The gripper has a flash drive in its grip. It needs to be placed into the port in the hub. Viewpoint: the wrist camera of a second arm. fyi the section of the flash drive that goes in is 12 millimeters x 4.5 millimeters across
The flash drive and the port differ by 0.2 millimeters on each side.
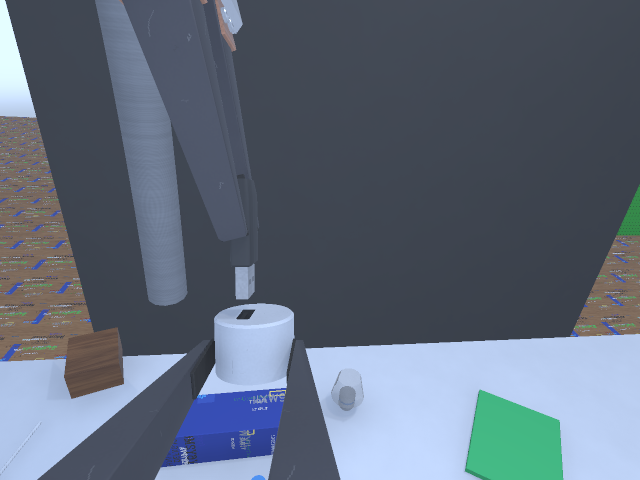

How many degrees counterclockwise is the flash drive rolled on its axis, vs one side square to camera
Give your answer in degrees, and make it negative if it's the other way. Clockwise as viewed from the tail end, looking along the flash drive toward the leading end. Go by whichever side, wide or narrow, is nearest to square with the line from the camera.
-12
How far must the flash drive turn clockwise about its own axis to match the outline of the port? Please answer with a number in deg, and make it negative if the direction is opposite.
0
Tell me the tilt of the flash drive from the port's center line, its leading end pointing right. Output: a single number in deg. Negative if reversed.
0
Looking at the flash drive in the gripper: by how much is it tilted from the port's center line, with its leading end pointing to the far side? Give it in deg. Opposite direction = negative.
0
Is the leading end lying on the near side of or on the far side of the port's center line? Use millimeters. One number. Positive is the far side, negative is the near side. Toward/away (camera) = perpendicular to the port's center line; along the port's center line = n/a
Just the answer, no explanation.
0.0
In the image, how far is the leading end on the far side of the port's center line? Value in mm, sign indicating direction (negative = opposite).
0.0
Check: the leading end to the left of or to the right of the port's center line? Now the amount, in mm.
0.0 mm
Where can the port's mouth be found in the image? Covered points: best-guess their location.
(246,314)
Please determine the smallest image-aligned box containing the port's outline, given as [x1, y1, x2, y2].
[235, 309, 255, 319]
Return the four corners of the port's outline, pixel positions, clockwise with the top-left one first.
(243,309), (255,309), (249,319), (235,319)
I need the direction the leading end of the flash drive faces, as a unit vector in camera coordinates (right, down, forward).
[0.00, 1.00, 0.09]
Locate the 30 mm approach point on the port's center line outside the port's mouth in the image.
(244,233)
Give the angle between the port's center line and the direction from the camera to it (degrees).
74 degrees
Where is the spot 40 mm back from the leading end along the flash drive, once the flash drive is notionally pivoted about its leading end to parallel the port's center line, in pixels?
(243,186)
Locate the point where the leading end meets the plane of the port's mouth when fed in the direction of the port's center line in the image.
(246,314)
